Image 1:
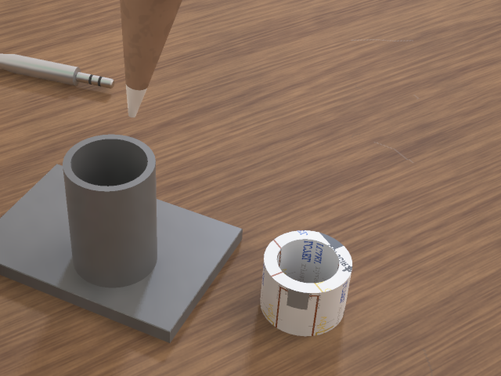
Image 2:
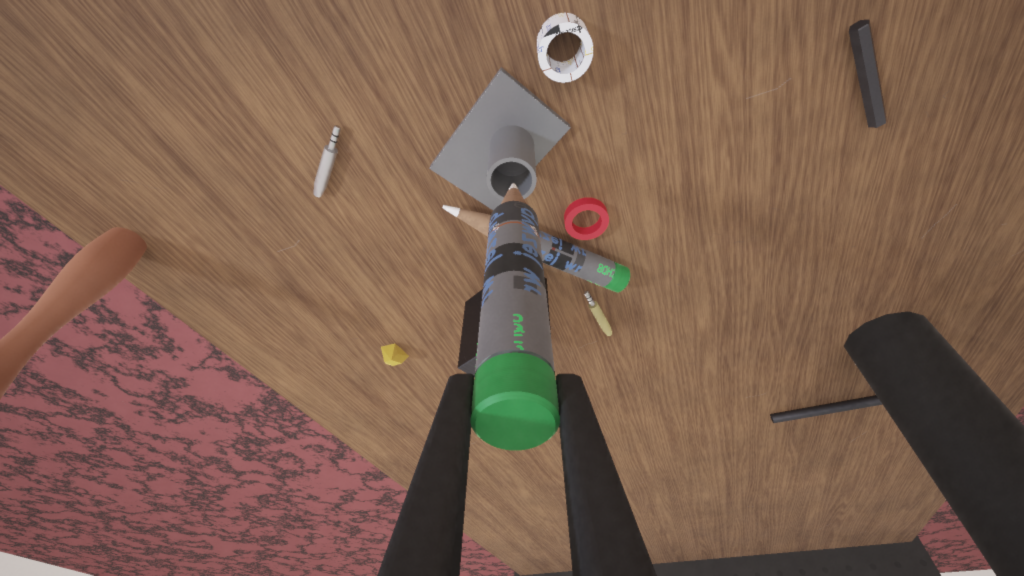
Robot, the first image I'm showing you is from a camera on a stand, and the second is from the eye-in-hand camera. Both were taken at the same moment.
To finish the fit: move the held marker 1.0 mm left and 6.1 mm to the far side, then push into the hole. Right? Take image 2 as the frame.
Not yet. Tilt the held marker's rear end 9° to the far side, pivoting on its leading end. Then make that move, and push it straight in.
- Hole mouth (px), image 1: (109, 161)
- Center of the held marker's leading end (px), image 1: (132, 115)
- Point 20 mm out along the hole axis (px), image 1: (105, 96)
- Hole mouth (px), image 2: (511, 180)
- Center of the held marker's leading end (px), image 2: (513, 185)
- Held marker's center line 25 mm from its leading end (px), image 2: (513, 210)
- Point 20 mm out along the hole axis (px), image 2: (511, 204)
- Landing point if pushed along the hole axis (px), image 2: (513, 168)
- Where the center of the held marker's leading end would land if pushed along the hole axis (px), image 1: (133, 161)
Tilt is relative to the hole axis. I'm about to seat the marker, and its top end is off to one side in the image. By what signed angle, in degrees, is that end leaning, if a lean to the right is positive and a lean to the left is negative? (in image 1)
9°
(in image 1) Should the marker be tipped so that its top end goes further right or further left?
left
